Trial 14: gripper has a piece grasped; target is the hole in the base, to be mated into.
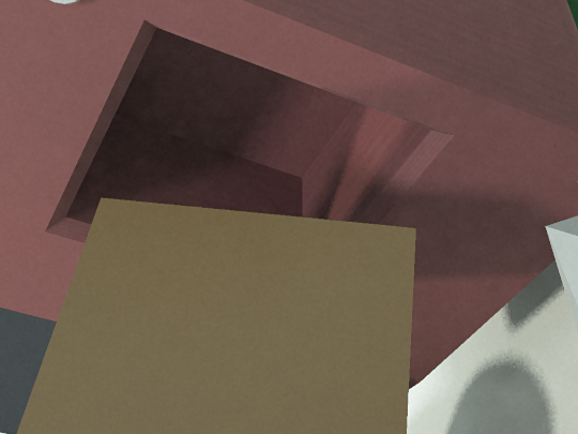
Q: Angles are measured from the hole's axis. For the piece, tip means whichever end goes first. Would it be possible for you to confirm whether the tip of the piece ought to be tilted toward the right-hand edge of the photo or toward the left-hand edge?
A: It ought to be tilted toward the left-hand edge.
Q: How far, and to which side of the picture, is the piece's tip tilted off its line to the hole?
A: 7.1° to the right
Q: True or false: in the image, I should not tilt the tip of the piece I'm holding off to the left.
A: False
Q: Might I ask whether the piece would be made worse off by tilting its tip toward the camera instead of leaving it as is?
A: Yes
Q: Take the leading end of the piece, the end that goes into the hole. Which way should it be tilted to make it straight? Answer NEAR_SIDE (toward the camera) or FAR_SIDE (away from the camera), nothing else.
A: FAR_SIDE
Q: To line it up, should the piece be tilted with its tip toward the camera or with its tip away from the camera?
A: Tilt it 3.6° with its tip away from the camera.
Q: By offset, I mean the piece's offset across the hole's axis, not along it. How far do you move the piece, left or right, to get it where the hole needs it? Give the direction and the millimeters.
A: 3.8 mm left
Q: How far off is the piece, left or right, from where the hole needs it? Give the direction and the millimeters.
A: 3.8 mm right
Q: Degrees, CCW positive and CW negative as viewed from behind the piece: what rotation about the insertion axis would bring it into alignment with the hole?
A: -26.4°
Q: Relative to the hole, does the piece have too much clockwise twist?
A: No.
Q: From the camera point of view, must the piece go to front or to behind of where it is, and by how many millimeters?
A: To front, 6.7 mm
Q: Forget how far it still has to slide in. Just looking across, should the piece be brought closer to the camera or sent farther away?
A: closer
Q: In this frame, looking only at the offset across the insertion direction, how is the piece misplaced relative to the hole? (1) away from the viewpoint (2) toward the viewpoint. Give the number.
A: 1
